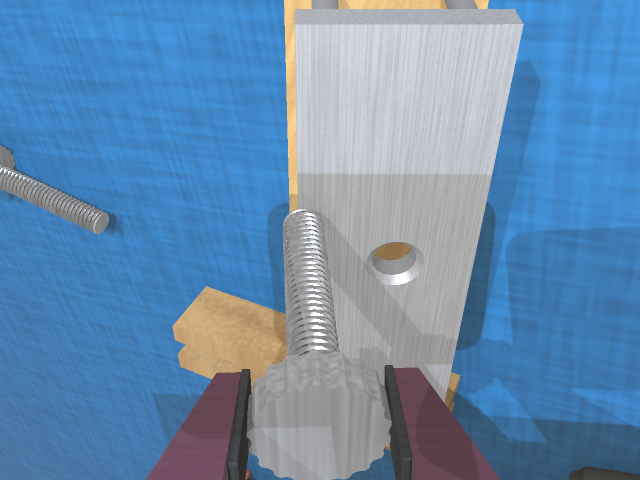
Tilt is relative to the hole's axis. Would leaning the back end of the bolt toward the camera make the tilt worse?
Yes
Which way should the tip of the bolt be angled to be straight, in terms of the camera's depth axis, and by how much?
Toward the camera, 6.3°
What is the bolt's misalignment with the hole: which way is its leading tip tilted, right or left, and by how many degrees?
Left, 3.0 degrees
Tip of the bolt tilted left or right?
Left
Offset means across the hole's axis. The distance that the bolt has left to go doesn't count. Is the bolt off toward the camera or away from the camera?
toward the camera
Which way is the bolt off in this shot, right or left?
It's off to the left.
